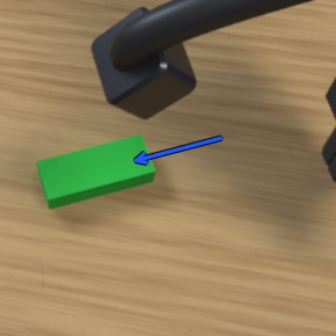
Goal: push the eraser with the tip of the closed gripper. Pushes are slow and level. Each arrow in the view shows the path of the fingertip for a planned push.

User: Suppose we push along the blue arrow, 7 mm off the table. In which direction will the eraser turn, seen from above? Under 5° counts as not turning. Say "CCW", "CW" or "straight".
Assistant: straight
